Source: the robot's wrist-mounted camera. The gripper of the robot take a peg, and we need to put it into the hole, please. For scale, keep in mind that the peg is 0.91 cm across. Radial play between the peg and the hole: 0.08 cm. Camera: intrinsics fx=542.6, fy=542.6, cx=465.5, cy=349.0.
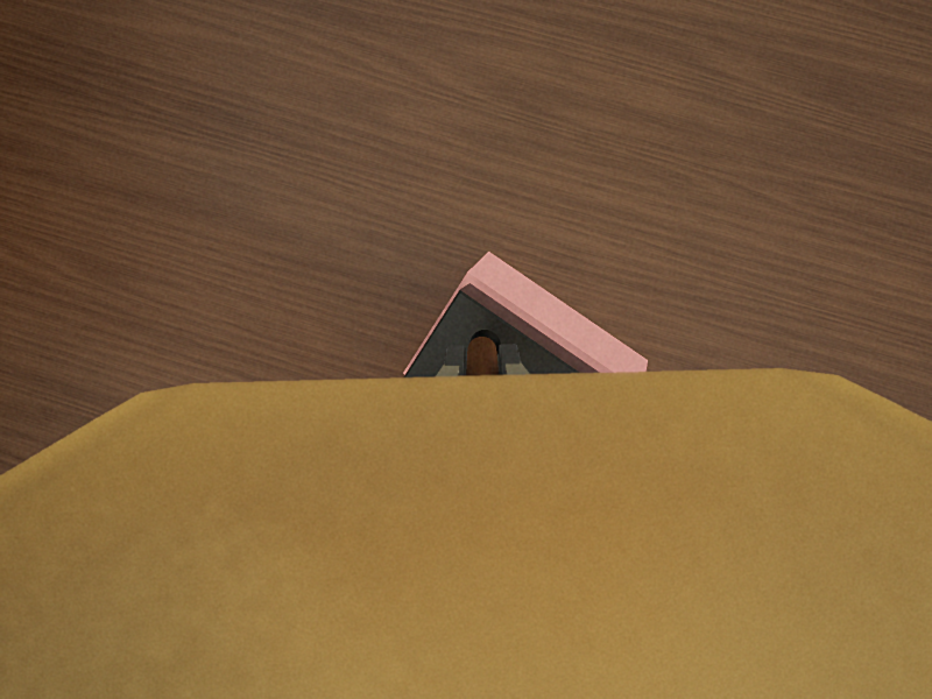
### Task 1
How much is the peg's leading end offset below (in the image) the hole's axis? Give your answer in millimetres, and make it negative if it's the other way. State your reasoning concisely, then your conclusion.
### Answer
Tip at (481,349), hole at (485,345)
Gap along the axis ≈ 10.7 mm
Pushed straight in, it lands at (487,341)
Its miss has a component of 3.3 px toward the top of the picture
Scale that way ≈ 2.87 px/mm
Offset = 3.3 / 2.87 = 1.1 mm
=> -1.1

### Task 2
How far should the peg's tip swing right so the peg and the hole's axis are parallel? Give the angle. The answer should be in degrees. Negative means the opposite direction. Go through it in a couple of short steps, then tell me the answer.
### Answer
Tip at (481,349)
20 mm back along its center line: (482,369)
If it were straight, that would be at (468,367)
The difference has a component of 13.5 px right
At about 3.46 px/mm, that's 13.5 / 3.46 = 3.9 mm
Its rear end leans asin(3.9 / 20) = 11° that way, so its tip points left
=> +11

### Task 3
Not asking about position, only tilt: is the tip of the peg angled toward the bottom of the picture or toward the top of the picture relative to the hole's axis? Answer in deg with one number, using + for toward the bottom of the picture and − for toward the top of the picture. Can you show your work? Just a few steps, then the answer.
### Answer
Tip at (481,349)
20 mm back along its center line: (482,369)
If it were straight, that would be at (468,367)
The difference has a component of 1.9 px toward the bottom of the picture
At about 3.38 px/mm, that's 1.9 / 3.38 = 0.6 mm
Its rear end leans asin(0.6 / 20) = 2° that way, so its tip points toward the top of the picture
=> -2
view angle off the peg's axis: 16 deg
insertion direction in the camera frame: [0.21, -0.25, 0.94]
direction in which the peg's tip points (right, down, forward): [0.02, -0.28, 0.96]
